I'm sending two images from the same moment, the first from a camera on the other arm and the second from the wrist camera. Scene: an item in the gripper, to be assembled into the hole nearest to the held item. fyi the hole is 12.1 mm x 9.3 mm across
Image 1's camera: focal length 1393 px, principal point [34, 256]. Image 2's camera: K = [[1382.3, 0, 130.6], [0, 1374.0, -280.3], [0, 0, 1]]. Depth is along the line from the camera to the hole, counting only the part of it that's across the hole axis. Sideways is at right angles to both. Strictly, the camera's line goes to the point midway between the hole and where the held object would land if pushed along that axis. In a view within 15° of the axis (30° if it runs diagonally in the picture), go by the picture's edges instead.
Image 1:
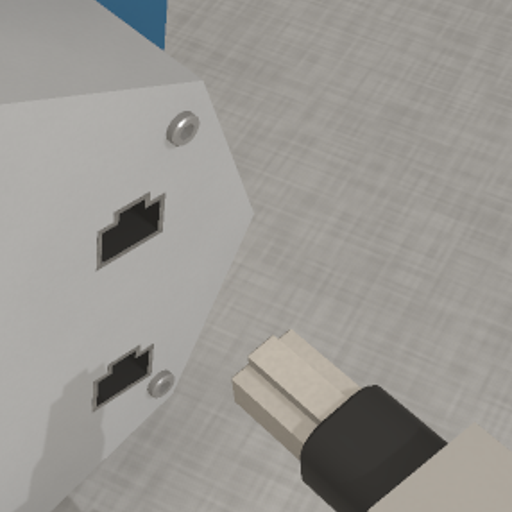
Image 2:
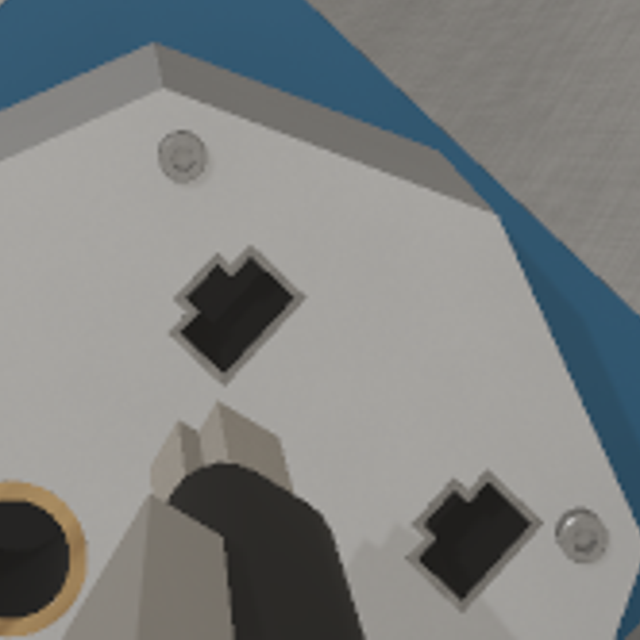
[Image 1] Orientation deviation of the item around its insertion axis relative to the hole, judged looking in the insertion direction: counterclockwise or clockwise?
counterclockwise
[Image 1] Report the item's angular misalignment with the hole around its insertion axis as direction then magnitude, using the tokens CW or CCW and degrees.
CCW 13
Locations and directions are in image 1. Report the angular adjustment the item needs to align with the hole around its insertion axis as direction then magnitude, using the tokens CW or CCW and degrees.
CW 13
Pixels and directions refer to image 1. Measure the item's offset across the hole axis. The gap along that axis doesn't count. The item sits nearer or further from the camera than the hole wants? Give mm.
Nearer, 5.1 mm.
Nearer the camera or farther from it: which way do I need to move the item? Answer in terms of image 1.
Farther from it.
